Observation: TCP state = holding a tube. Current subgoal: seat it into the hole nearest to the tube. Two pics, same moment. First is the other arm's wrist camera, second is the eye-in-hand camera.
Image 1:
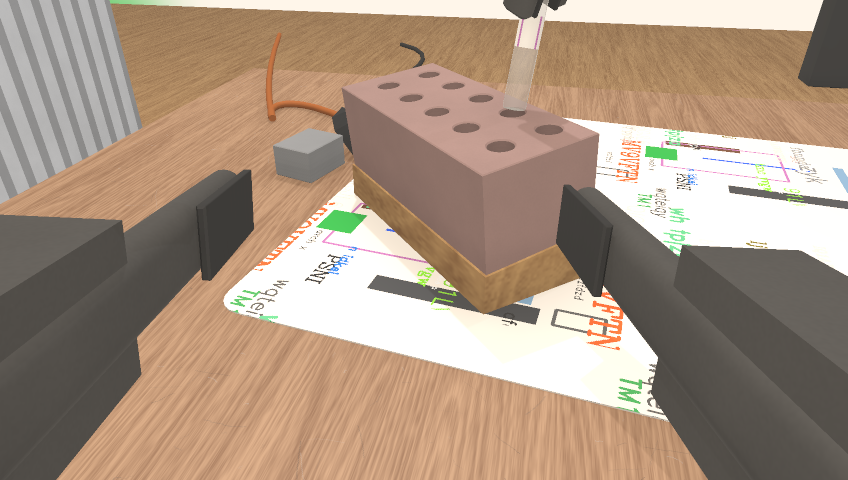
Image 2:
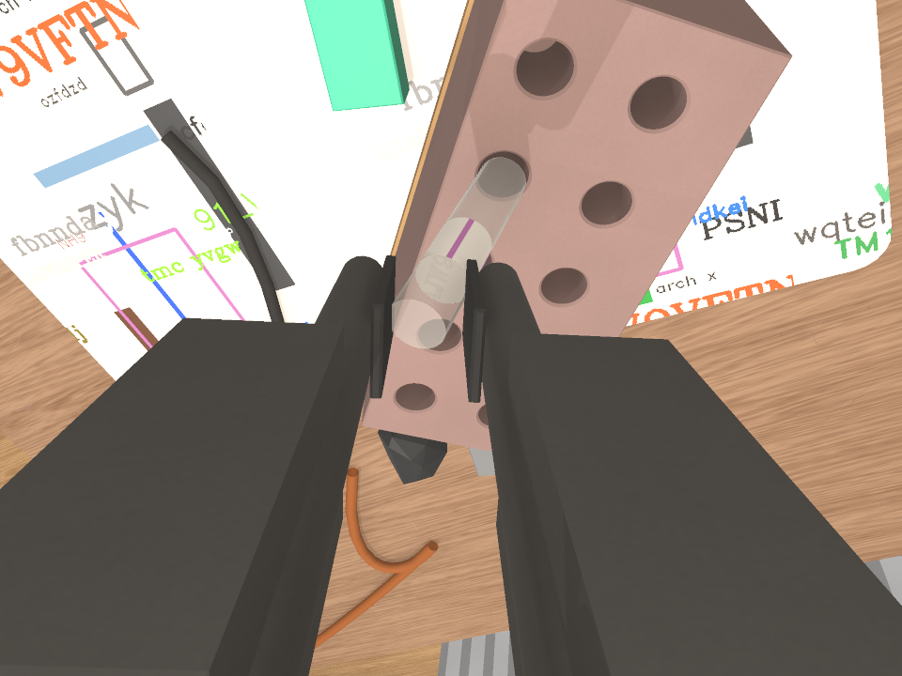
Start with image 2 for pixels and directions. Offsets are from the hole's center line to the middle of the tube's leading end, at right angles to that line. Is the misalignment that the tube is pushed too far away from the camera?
No

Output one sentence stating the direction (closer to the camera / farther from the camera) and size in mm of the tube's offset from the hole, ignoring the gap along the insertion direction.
The tube is 1 mm closer to the camera.

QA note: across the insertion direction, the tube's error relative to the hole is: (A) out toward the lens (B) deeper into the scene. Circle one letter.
A

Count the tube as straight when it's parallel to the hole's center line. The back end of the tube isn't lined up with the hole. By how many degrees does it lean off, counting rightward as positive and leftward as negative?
-18°

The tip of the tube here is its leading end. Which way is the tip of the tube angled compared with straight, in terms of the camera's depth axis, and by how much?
Away from the camera, 4°

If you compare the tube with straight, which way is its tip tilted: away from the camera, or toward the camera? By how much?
Away from the camera, 4 degrees
